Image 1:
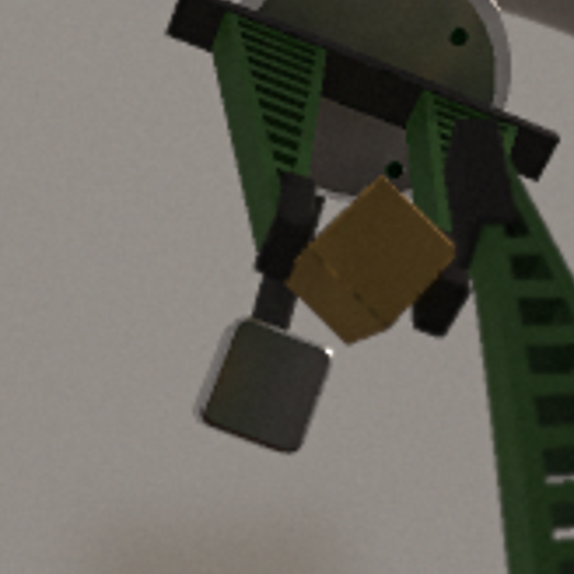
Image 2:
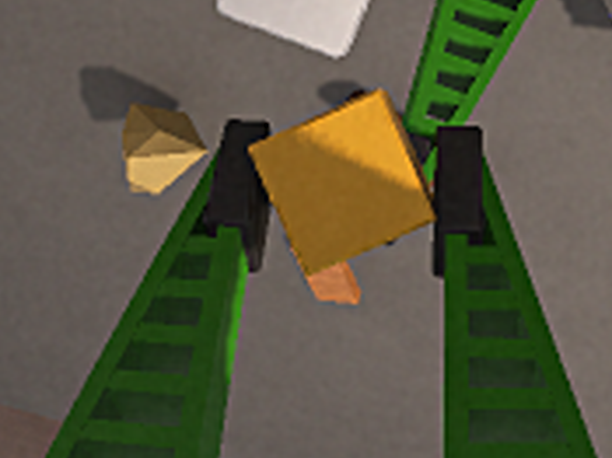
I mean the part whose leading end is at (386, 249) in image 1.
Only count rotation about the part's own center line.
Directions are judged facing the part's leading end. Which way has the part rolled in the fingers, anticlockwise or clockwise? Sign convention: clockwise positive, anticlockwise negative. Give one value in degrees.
25.5
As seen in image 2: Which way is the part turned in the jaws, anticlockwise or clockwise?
Anticlockwise
